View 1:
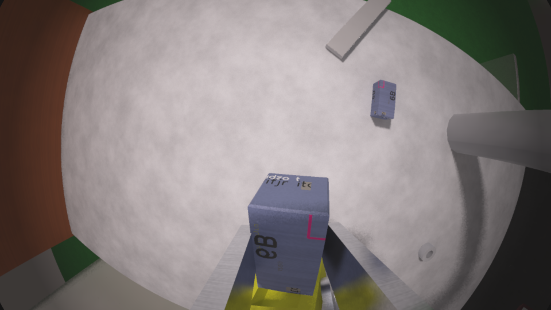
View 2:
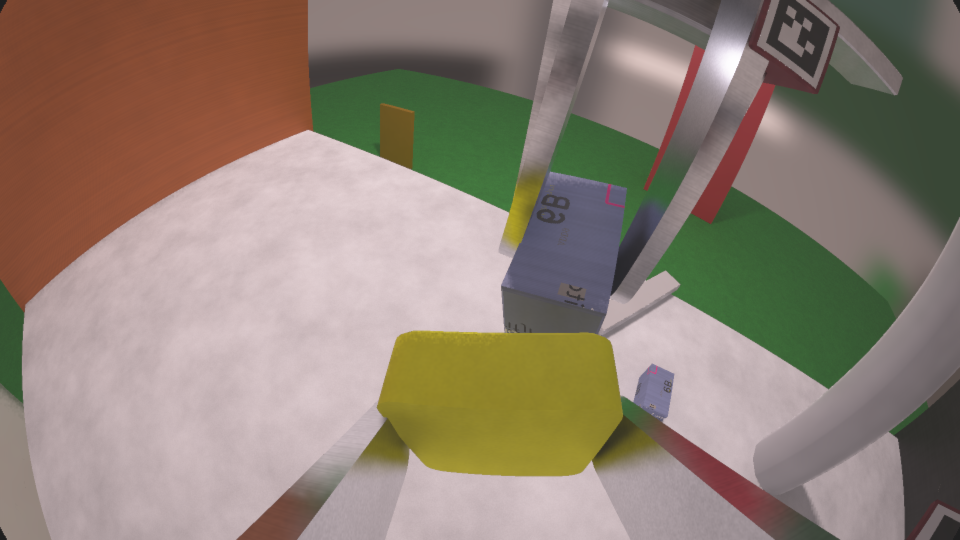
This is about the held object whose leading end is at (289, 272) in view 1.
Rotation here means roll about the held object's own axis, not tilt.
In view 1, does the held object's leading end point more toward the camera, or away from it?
Away
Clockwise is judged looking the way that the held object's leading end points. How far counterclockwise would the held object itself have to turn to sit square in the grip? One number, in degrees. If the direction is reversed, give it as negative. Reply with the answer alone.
13
